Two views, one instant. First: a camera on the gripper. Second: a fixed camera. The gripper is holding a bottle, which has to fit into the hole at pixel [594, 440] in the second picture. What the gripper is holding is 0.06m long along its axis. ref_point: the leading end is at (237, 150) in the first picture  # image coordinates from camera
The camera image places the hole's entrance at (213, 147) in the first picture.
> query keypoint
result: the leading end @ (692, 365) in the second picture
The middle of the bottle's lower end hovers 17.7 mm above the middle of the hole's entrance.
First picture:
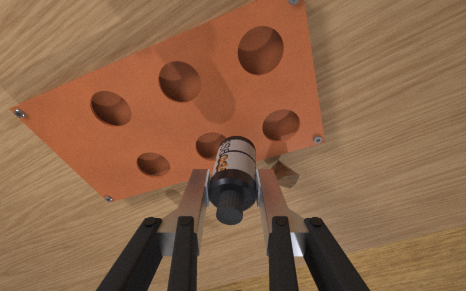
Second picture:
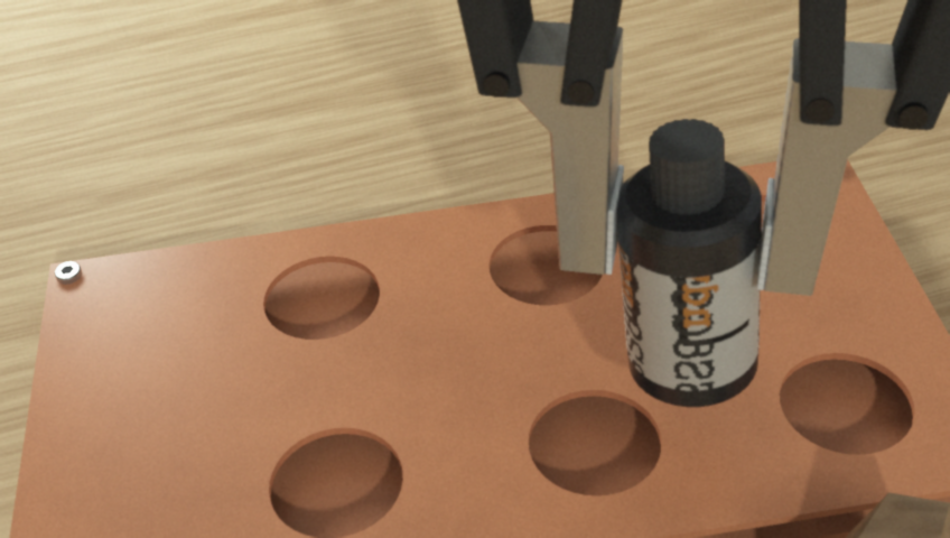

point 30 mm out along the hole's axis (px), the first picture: (210, 171)
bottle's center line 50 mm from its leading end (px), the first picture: (231, 201)
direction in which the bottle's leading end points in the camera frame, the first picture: [0.09, -0.55, 0.83]
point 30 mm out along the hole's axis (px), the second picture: (595, 350)
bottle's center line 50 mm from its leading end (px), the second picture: (687, 182)
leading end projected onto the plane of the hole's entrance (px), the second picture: (687, 417)
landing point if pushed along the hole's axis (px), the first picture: (236, 137)
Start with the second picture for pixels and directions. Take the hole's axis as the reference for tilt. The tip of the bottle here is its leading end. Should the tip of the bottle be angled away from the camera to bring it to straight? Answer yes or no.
yes
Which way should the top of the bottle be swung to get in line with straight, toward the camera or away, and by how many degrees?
Toward the camera, 2°
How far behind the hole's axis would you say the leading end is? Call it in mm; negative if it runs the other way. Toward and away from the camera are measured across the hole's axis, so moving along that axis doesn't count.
+8.6
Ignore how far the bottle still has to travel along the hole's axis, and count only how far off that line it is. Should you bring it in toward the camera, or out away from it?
In toward the camera
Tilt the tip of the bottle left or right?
Left
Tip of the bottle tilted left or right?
Right
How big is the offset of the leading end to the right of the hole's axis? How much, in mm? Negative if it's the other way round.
+20.4
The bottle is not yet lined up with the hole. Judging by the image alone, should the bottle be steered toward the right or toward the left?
Toward the left
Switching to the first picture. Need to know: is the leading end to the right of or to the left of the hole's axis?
right
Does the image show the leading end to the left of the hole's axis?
no
